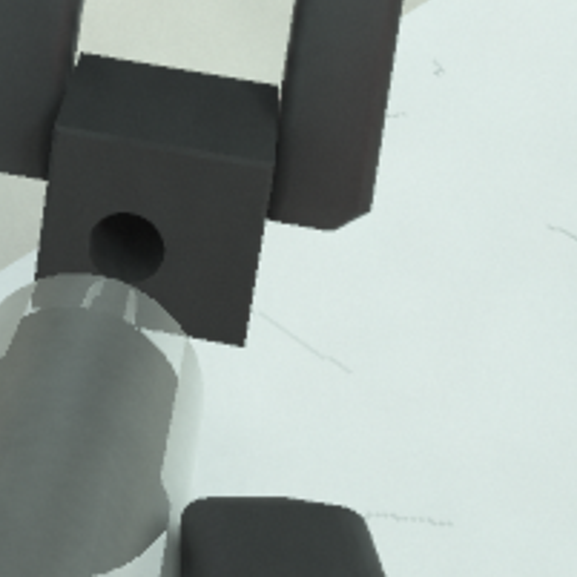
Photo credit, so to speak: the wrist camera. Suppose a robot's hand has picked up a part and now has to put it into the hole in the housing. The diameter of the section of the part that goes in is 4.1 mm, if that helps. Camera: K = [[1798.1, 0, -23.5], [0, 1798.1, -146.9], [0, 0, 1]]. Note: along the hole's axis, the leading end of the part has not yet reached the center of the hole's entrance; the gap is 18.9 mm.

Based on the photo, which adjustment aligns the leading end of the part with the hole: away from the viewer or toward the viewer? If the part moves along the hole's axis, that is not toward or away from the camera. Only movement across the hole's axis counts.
away
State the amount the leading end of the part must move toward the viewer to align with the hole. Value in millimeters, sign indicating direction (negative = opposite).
-5.5
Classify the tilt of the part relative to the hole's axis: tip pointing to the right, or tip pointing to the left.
right
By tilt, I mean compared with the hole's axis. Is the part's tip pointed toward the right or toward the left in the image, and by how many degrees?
Toward the right, 2°
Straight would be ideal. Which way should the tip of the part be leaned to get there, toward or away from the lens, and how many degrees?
Toward the lens, 8°
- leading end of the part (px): [111, 303]
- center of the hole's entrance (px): [126, 248]
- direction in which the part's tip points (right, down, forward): [0.18, -0.09, 0.98]
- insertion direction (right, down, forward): [0.18, -0.23, 0.96]
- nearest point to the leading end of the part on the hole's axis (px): [96, 380]
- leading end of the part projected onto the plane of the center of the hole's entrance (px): [138, 180]
